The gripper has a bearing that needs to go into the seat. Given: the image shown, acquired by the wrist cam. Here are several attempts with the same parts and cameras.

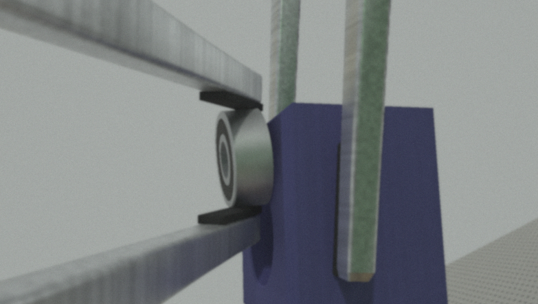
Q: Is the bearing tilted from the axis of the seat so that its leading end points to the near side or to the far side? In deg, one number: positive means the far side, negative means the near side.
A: -1
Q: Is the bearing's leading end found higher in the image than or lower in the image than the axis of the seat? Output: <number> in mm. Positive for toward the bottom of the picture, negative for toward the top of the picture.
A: -18
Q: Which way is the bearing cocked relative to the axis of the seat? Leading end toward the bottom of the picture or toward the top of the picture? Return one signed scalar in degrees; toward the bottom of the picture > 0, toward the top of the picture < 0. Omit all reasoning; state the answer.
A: -6
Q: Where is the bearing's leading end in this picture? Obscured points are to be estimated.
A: (259, 156)
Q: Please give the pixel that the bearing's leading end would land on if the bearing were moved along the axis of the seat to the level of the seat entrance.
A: (265, 156)
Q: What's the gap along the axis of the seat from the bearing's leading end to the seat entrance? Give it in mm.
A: 1 mm

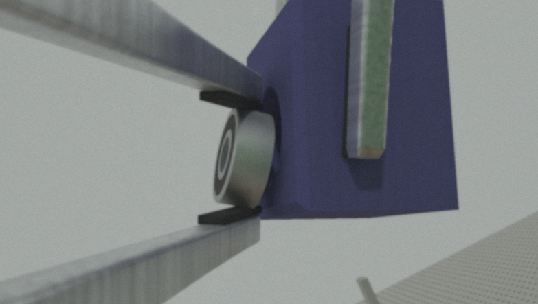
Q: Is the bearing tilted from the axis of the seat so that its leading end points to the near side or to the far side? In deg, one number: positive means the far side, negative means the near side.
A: -1
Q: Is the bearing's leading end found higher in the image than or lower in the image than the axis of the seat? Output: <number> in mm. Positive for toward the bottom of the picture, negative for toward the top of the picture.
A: 6
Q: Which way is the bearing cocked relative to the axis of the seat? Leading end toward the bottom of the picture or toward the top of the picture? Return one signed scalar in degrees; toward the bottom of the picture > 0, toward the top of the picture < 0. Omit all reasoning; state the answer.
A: 10
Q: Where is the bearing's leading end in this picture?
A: (259, 161)
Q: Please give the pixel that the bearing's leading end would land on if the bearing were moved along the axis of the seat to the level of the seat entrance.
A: (270, 161)
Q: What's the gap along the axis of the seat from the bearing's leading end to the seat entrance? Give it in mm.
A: 2 mm

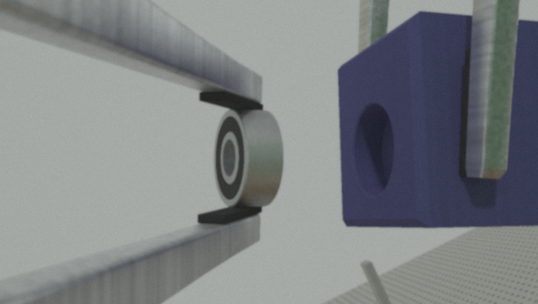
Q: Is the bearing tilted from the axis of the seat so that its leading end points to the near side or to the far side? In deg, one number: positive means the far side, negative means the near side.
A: 9
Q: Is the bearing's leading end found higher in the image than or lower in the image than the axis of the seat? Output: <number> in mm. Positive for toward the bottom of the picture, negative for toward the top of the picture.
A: 2
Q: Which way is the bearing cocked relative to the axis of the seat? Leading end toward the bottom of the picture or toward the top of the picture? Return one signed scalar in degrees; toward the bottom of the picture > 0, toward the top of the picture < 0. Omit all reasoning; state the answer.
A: 0
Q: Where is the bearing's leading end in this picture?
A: (262, 158)
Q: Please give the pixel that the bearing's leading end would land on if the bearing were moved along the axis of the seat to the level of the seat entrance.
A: (374, 159)
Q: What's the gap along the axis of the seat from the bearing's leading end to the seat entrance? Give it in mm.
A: 27 mm

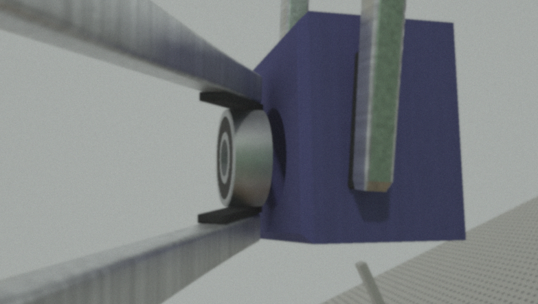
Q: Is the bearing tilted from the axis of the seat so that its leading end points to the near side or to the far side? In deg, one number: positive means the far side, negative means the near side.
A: 0
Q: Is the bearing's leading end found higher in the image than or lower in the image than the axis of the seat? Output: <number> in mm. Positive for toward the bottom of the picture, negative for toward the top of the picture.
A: 0
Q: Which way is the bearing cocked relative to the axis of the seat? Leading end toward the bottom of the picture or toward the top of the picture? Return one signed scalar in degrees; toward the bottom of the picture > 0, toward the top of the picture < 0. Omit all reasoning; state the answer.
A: 0
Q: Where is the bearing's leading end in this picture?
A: (259, 158)
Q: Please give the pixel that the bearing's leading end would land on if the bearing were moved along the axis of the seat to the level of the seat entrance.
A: (271, 158)
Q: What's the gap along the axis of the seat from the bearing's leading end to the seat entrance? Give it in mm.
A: 3 mm

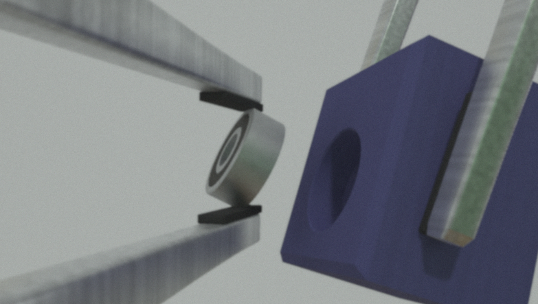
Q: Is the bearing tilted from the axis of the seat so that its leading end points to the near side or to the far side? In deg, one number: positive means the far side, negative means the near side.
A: 0
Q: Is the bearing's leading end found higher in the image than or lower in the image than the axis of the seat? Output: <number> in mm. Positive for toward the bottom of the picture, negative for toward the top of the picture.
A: 3
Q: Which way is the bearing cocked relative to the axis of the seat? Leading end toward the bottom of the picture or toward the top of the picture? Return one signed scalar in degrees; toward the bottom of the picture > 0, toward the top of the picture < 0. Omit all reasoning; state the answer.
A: 8
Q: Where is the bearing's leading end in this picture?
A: (259, 166)
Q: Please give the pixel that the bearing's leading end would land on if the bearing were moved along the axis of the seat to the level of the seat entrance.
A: (307, 183)
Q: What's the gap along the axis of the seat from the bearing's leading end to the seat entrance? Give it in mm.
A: 12 mm

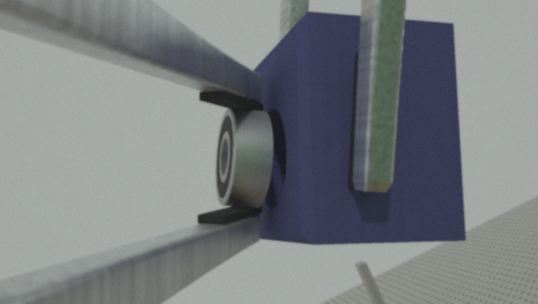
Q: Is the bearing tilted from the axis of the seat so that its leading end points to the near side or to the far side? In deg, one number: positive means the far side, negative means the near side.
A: 0
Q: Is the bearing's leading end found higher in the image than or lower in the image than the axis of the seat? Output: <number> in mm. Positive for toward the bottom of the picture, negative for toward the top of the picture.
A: 0
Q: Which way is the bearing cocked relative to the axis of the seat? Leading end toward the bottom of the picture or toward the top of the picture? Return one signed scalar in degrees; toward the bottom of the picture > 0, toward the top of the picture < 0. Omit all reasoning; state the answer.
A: 3
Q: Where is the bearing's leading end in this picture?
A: (259, 159)
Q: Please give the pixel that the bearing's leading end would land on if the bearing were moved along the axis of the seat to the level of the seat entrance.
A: (271, 159)
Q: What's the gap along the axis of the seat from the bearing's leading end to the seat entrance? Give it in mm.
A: 3 mm

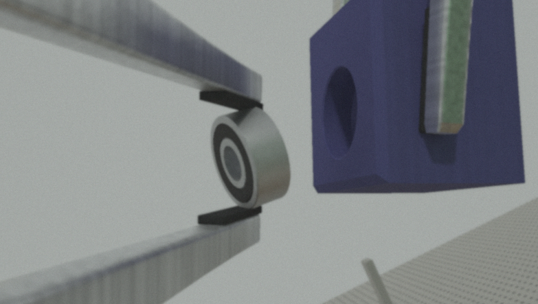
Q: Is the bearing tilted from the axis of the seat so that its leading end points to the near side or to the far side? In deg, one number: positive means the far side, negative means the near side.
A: 14
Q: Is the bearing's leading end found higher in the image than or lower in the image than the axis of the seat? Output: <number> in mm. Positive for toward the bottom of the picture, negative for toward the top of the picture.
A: 10
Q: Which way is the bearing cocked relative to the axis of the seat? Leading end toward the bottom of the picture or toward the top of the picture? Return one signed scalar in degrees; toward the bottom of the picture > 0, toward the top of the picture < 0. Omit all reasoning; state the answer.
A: -17
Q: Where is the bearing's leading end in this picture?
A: (263, 153)
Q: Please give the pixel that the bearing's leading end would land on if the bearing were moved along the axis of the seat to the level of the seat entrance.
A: (345, 154)
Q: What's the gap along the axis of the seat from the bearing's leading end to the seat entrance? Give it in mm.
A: 20 mm

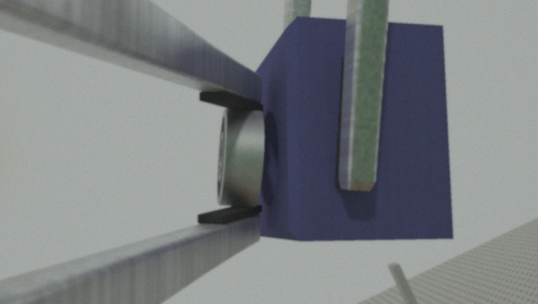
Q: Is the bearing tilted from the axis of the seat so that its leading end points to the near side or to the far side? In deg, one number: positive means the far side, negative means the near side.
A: -4
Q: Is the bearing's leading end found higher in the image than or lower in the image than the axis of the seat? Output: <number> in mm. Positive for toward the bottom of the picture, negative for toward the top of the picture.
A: 0
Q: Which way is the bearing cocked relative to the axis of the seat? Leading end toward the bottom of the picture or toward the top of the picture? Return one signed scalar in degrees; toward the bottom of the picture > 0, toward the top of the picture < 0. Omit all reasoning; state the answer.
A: 3
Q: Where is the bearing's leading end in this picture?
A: (257, 159)
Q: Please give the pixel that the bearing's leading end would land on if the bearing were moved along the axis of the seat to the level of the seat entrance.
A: (271, 159)
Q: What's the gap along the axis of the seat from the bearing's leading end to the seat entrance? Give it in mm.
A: 3 mm
